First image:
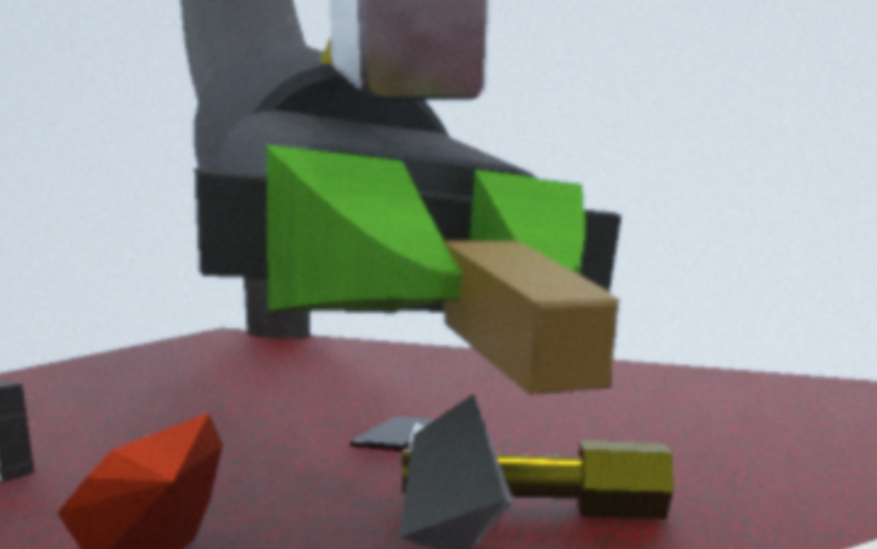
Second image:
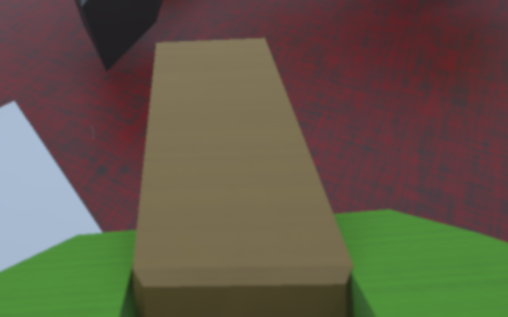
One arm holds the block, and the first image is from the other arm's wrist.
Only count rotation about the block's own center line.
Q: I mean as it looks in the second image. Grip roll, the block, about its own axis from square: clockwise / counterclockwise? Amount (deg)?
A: clockwise, 4°
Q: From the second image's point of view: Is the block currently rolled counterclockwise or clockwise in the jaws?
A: clockwise
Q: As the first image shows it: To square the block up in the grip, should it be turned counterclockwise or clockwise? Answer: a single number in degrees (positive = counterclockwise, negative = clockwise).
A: -4
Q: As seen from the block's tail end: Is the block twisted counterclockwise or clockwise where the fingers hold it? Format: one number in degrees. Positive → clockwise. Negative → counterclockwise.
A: 4
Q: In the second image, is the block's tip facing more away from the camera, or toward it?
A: away
